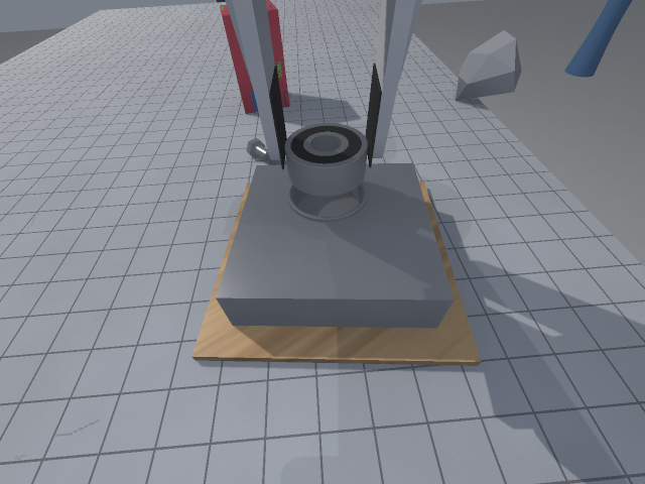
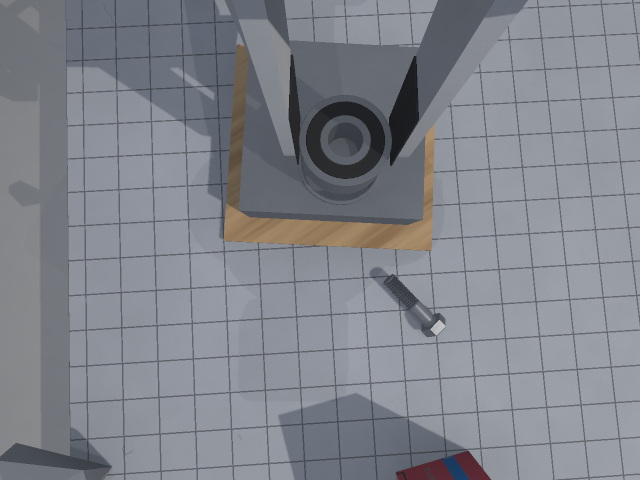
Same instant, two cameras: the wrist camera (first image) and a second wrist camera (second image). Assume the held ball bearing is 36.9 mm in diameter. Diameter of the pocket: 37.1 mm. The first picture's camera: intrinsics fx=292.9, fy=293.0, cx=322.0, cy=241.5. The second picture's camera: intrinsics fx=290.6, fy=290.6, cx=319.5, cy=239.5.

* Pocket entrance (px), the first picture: (327, 190)
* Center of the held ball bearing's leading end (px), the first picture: (326, 171)
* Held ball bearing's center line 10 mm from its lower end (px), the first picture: (326, 152)
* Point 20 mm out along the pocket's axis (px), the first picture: (326, 156)
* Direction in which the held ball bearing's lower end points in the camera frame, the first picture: [0.04, 0.65, 0.76]
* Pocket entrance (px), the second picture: (340, 161)
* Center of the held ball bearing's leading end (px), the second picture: (342, 153)
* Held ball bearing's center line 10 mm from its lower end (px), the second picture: (344, 144)
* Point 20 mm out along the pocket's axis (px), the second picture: (344, 146)
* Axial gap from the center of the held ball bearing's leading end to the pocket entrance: 12 mm
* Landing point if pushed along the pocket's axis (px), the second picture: (340, 161)
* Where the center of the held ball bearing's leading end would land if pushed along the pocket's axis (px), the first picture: (327, 190)
